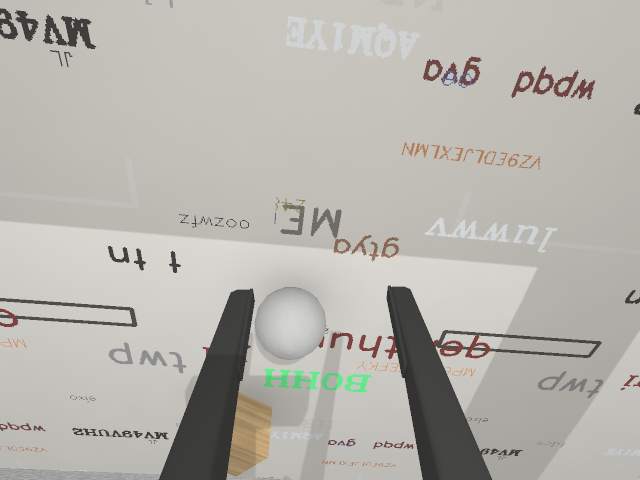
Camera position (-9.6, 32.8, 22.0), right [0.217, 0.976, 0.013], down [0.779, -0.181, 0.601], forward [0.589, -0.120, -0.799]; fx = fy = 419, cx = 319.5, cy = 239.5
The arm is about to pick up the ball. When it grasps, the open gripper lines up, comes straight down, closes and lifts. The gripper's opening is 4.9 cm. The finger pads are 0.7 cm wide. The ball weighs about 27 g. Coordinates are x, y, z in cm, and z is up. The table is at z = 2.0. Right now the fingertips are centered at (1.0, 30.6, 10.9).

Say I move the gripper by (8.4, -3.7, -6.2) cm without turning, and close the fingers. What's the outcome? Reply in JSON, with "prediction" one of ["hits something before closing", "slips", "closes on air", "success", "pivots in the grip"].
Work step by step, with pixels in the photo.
Open fingertips: (250, 329) and (330, 327)
Their height above the table: 2.6 cm
Way in: clear.
The fingers overlap it by 1.8 cm from their tips.
Width at the pads: 4.2 cm
Once gripped, the pads press on it about 10° from head-on.
Weight: about 27 g
Center of mass: (290, 322), 0.0 cm horizontally from the middle of where it's gripped
The pads can hold that.
Answer: {"prediction": "success"}
